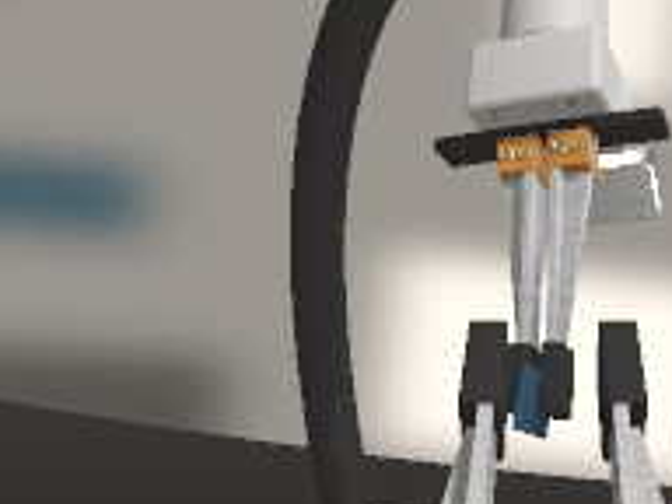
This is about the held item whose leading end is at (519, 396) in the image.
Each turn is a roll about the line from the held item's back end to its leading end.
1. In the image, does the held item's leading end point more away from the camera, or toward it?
Toward
